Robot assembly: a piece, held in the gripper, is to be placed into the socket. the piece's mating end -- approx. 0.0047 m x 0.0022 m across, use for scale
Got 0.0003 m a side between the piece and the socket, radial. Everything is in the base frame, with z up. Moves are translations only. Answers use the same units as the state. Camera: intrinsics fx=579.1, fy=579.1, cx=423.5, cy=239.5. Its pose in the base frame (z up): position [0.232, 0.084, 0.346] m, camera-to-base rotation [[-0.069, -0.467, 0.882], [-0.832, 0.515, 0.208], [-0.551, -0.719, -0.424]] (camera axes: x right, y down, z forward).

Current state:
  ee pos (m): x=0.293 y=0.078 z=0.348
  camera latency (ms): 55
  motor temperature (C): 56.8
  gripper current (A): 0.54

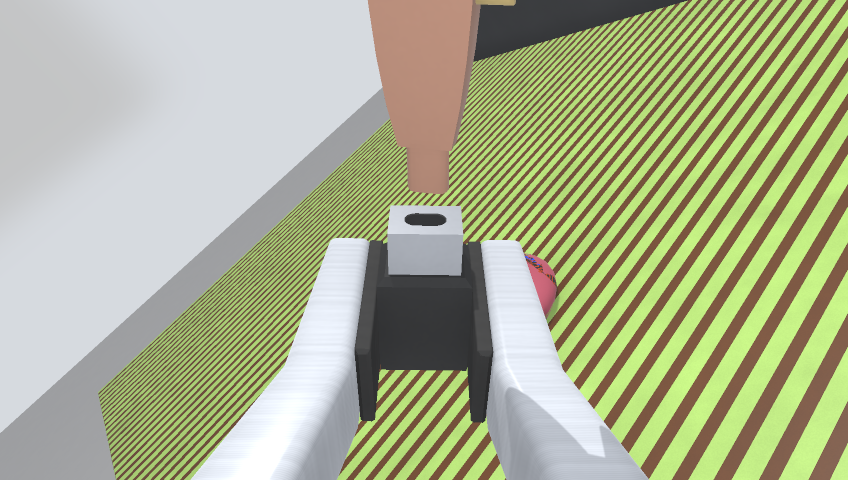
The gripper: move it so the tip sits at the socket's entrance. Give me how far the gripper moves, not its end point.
x=0.009 y=0.004 z=-0.007
